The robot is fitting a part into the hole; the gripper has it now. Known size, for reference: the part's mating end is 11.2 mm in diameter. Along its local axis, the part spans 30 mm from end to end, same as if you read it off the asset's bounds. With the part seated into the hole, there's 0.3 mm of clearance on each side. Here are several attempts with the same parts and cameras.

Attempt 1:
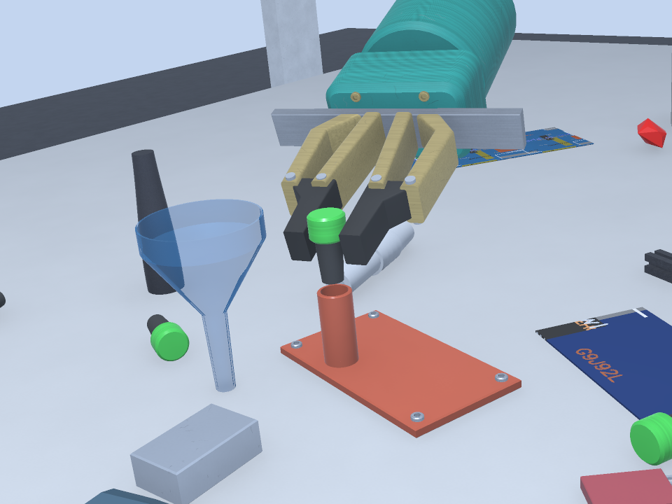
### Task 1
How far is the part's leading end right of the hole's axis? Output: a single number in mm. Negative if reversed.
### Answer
-0.1

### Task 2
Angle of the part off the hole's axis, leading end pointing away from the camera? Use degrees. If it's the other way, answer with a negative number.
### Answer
0

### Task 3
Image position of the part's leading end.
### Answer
[333, 280]

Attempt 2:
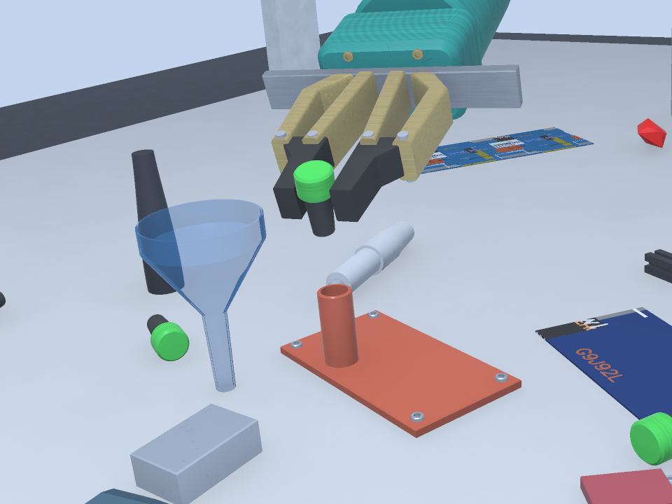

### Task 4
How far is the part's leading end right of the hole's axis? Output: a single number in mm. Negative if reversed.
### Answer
-1.6

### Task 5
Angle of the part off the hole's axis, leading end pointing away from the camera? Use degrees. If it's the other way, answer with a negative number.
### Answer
+17

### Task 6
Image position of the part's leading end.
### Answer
[323, 230]

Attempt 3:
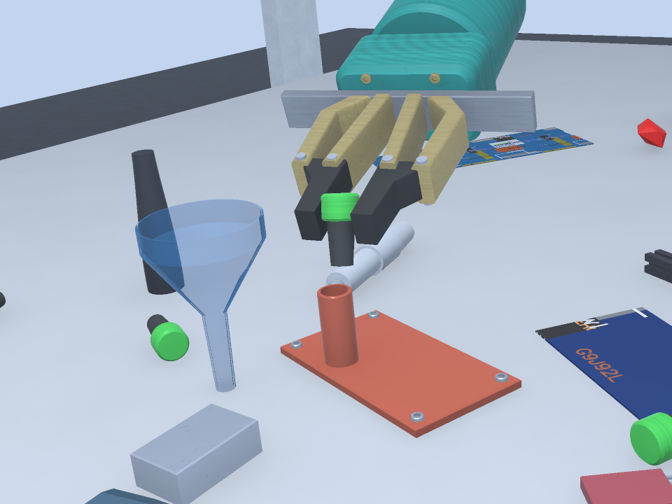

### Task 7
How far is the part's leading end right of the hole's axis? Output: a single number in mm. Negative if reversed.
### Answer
+4.3

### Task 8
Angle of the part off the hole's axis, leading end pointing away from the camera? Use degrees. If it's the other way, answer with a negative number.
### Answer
-15

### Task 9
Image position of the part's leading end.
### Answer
[342, 265]

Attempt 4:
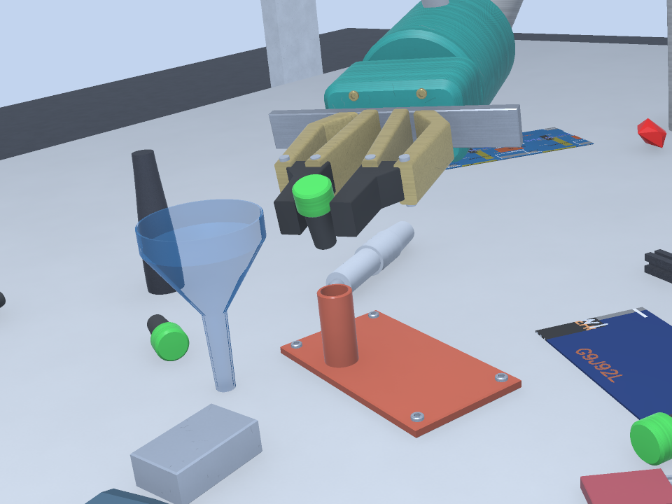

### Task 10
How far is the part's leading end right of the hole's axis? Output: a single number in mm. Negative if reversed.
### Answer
-1.5

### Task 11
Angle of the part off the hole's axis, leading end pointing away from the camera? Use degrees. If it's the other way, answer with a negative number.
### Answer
+18

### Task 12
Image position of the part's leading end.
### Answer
[325, 242]
